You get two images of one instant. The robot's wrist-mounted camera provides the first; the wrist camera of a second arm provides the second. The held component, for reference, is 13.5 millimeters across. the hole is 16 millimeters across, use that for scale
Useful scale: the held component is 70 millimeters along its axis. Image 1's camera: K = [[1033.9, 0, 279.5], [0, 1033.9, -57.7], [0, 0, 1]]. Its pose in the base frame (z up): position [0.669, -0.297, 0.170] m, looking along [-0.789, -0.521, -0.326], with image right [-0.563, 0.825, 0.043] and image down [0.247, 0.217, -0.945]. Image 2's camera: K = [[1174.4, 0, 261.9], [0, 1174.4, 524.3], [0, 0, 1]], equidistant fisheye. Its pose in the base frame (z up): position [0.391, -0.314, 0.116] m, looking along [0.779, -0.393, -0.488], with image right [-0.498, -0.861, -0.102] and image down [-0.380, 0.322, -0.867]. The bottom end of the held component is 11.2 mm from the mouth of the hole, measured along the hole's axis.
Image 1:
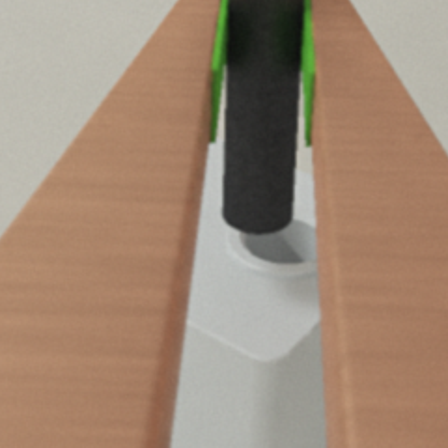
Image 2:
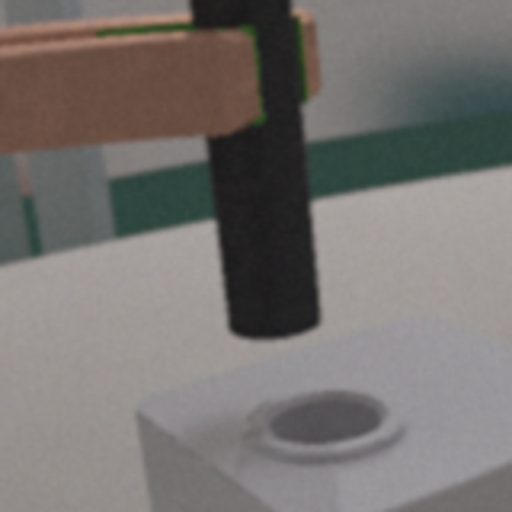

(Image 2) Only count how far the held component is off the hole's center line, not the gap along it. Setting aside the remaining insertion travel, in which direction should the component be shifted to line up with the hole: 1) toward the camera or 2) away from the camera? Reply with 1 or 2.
1
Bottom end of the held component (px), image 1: (257, 213)
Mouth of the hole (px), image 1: (284, 236)
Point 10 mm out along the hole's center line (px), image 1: (286, 192)
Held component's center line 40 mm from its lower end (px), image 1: (265, 16)
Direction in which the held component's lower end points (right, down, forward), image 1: [-0.04, 0.94, 0.33]
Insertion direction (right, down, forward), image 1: [-0.04, 0.94, 0.33]
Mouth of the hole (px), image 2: (324, 416)
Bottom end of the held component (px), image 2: (275, 323)
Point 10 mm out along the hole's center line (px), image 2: (319, 350)
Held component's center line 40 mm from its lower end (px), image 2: (245, 46)
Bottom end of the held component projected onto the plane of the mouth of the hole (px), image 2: (282, 394)
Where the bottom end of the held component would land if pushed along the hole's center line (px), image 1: (255, 263)
